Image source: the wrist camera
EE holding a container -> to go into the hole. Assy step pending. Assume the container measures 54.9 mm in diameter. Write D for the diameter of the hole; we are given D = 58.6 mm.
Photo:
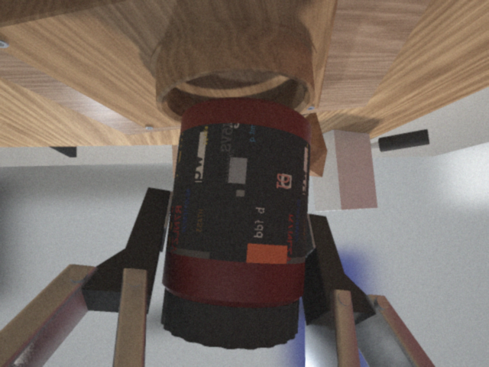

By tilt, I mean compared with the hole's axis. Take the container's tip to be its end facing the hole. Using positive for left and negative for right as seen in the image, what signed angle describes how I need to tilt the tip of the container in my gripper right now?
8°

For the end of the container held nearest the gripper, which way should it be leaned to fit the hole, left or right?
right

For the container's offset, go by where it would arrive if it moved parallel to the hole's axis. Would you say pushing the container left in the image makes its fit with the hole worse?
No

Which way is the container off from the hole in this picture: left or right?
right

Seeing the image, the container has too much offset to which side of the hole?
The right

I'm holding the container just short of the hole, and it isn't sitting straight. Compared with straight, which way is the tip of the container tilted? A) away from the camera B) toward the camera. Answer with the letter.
A

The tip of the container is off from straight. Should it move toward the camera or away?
toward
